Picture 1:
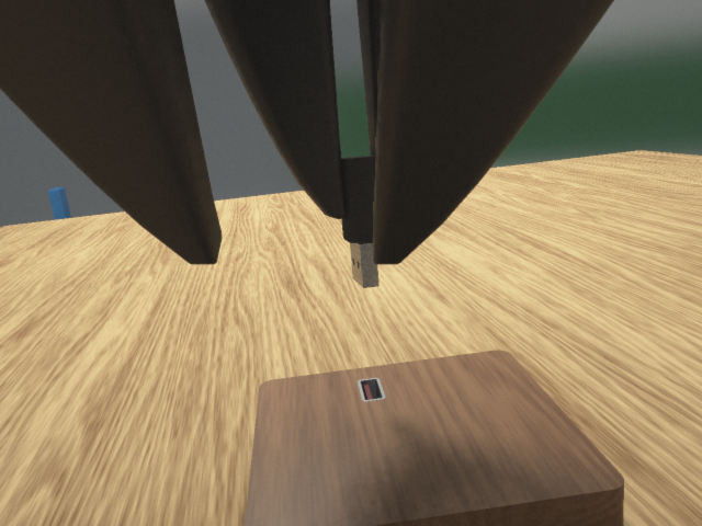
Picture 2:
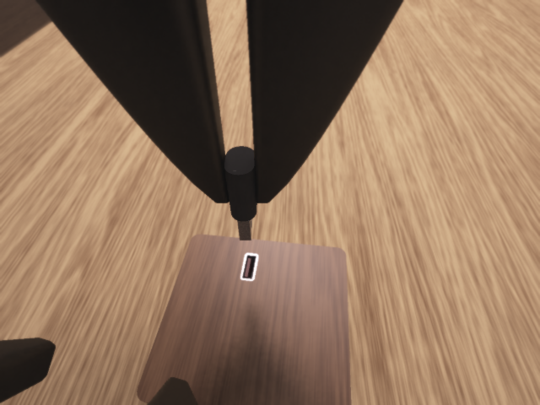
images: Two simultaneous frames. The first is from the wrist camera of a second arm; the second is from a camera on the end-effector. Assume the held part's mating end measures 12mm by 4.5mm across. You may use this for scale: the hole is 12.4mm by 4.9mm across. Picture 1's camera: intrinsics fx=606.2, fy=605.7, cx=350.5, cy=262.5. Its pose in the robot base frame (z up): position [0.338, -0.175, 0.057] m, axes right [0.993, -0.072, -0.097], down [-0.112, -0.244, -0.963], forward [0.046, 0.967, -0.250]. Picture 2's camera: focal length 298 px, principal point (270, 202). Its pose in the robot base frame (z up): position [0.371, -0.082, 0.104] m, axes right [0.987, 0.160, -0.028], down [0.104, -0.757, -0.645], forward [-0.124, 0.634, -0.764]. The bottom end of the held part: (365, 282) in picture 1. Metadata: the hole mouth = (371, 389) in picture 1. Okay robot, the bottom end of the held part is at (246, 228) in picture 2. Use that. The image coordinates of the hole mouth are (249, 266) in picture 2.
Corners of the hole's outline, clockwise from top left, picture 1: (360, 381), (376, 378), (382, 398), (365, 400)
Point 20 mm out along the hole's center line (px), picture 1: (364, 323)
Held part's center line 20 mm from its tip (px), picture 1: (359, 209)
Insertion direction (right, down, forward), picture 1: [0.10, 0.96, 0.25]
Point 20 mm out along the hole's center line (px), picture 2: (245, 243)
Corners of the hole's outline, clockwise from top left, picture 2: (246, 254), (256, 255), (252, 279), (241, 278)
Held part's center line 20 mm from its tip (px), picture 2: (242, 191)
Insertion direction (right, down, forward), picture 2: [0.03, 0.65, 0.76]
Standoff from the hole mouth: 3.2 cm
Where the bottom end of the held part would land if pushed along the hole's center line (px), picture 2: (252, 267)
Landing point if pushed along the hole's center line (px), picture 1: (375, 388)
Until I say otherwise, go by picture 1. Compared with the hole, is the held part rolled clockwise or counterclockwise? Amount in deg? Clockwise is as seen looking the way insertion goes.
8° counterclockwise
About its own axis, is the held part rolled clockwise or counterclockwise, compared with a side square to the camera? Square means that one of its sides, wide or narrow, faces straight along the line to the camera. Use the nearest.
Counterclockwise
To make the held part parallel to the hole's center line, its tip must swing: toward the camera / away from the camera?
Away
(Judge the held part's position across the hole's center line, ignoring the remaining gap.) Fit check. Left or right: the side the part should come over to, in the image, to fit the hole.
Left
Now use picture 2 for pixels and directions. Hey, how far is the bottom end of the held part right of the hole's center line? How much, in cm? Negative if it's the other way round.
0.1
